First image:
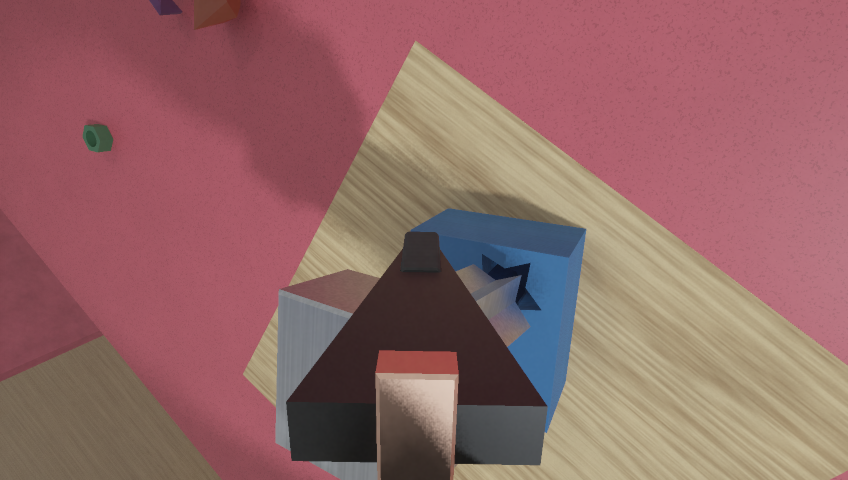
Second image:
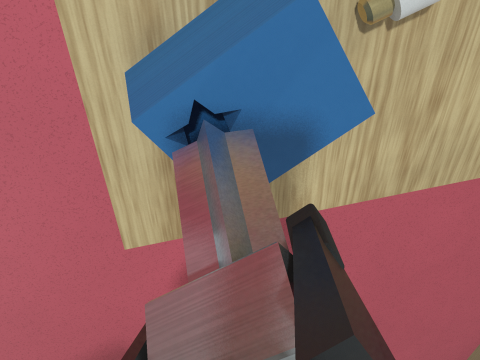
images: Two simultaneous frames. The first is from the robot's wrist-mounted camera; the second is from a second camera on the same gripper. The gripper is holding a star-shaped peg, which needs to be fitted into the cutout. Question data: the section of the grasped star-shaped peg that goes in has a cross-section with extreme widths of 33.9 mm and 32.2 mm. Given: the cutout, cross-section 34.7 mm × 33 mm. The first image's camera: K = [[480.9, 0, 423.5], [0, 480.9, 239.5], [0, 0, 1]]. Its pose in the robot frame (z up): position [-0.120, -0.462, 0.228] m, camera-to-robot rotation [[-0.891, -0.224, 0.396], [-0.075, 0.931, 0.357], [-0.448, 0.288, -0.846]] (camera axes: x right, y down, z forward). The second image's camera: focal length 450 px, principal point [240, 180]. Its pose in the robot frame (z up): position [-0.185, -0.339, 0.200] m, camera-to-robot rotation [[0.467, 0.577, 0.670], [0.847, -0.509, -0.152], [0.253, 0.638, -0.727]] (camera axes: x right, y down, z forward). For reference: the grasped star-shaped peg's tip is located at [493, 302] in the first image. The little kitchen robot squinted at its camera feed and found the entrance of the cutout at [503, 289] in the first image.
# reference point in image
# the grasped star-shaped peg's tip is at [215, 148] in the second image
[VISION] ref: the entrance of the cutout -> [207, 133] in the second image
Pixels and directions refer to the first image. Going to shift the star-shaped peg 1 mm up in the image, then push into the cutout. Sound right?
No. Swing the star-shaped peg's tail end 5 degrees right and 8 degrees down in the image, pivoting on its leading end. Then make that move, and slide it straight in.
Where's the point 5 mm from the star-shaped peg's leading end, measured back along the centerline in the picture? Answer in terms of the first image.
[488, 305]
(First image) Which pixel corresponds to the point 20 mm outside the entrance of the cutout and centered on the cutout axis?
[487, 308]
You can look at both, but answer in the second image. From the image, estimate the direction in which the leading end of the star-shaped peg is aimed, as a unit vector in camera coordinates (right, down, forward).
[-0.19, -0.75, 0.63]
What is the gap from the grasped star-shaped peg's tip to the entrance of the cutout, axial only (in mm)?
11
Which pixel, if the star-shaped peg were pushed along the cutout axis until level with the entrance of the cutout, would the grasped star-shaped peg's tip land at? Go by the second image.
[209, 132]
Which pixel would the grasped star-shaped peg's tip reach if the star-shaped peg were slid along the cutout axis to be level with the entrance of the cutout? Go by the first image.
[502, 291]
